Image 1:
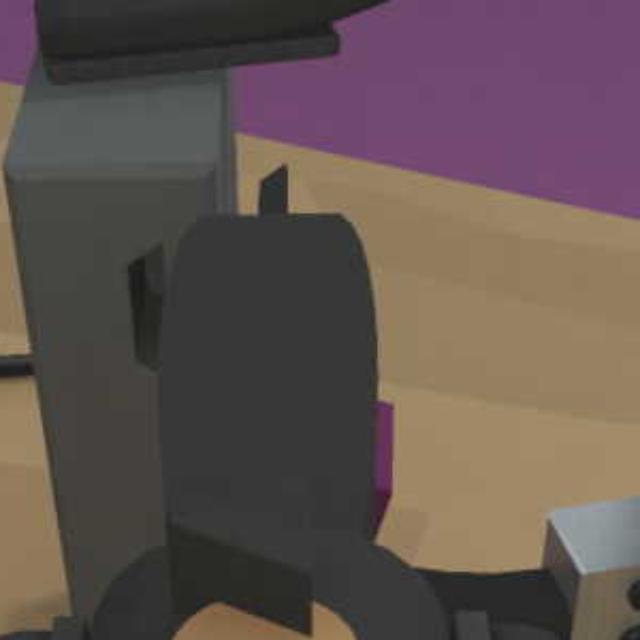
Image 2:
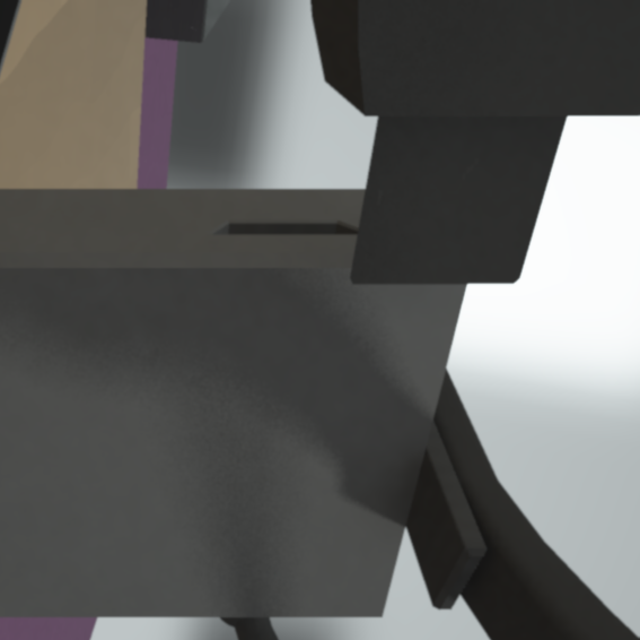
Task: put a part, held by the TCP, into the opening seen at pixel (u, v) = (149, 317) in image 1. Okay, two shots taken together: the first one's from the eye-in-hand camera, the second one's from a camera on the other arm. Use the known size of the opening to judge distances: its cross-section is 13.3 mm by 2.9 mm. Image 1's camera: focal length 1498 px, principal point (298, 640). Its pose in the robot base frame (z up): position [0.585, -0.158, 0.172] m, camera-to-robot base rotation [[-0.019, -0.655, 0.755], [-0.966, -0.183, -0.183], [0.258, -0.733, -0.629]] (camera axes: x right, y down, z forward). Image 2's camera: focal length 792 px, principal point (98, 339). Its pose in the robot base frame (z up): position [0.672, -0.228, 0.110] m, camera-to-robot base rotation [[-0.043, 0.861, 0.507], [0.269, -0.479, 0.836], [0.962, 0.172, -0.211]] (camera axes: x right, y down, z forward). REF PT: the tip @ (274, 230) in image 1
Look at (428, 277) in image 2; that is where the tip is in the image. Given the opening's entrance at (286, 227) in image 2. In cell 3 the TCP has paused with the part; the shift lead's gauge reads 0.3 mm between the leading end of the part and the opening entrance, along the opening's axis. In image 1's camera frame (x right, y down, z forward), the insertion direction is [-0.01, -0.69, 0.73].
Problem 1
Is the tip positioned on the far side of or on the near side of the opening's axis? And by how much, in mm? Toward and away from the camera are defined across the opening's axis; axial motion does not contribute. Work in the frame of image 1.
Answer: near side, 9.0 mm

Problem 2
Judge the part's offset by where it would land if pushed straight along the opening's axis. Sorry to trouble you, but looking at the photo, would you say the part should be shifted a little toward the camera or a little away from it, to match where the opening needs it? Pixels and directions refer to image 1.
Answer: away

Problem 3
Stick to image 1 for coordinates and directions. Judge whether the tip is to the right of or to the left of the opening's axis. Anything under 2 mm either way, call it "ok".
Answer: right

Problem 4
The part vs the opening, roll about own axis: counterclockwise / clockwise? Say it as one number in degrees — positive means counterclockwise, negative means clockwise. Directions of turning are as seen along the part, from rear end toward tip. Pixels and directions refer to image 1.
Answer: 0.0
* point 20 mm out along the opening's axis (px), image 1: (131, 462)
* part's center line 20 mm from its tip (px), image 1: (273, 371)
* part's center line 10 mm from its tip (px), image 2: (459, 139)
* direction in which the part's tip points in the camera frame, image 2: [0.00, 0.87, 0.50]
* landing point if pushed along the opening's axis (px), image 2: (427, 282)
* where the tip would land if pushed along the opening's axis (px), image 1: (274, 228)
